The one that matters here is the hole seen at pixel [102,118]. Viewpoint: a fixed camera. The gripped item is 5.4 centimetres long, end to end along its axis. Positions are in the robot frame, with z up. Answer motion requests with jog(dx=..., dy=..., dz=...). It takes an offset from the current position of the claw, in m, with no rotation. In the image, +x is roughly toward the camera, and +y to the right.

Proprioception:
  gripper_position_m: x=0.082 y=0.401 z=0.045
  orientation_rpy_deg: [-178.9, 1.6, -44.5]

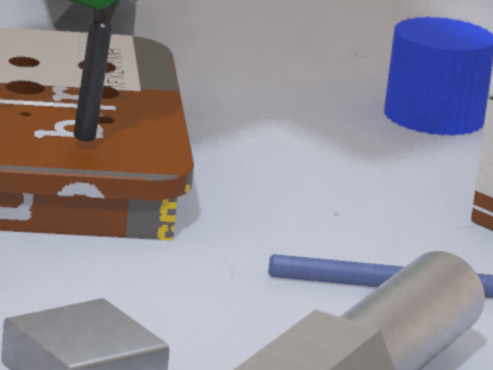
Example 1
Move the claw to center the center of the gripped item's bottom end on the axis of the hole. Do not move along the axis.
jog(dx=-0.017, dy=0.004, dz=0.000)
